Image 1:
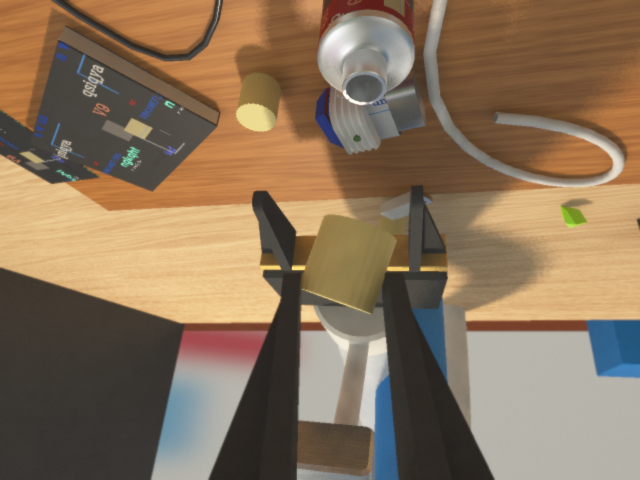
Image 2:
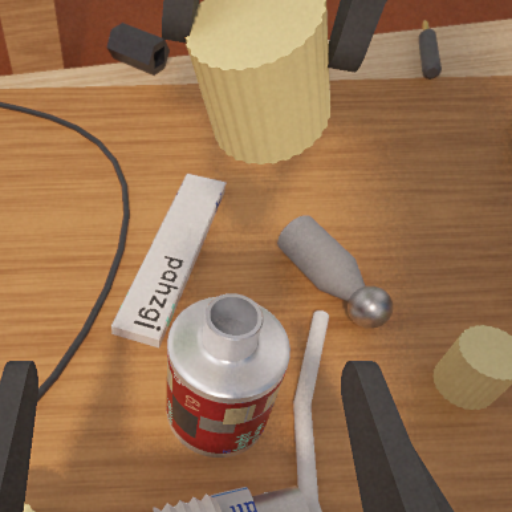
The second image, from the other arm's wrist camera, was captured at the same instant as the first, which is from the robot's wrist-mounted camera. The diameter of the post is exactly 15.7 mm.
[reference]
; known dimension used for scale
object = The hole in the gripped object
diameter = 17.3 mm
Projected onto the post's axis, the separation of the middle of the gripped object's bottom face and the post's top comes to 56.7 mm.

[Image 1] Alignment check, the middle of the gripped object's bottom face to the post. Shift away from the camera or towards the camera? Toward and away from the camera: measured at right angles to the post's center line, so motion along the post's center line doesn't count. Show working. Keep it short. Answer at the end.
Image 1: leading end at (359, 229), post at (364, 89)
Image 2: leading end at (270, 118), post at (234, 315)
Let g be the gap along the axis, d the offset away from image 1's camera, and s the offset to the right in image 1
s ≈ 0.4 mm
In image 1 it looks 36.9 mm out along the axis: 0.71 g + 0.71 d = 36.9
In image 2 it looks 37.7 mm out along the axis: 0.6 g - 0.79 d + 0.09 s = 37.7
Solving: g = 56.6 mm, d = -4.7 mm
Final answer: away
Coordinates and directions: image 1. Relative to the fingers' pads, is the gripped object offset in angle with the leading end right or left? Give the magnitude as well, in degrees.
right, 20°
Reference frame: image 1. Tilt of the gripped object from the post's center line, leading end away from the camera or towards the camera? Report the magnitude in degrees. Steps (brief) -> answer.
If it were straight, the gripped object would be seen about 65° from end-on
It's seen about 78° from end-on
Its rear end leans 78 - 65 = 13° away from the camera, so its leading end points towards the camera
Final answer: towards, 13°
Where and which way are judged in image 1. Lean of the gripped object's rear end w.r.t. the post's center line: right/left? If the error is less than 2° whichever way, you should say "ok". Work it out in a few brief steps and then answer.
Leading end at (359, 229)
20 mm back along its center line: (336, 296)
If it were straight, that would be at (356, 298)
The difference has a component of 21.1 px left
At about 3.73 px/mm, that's 21.1 / 3.73 = 5.7 mm
Its rear end leans asin(5.7 / 20) = 17° that way, so its leading end points right
Final answer: left
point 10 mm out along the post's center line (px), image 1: (363, 111)
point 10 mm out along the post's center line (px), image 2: (238, 292)
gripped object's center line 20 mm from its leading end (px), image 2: (254, 24)
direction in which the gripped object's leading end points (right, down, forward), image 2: [0.31, 0.41, 0.86]
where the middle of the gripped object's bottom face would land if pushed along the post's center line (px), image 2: (235, 303)
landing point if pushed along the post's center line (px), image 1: (365, 79)
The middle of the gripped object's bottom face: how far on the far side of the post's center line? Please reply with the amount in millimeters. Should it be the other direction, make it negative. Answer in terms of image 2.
4.3
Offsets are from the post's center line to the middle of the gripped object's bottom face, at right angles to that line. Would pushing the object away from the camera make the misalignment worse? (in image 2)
Yes
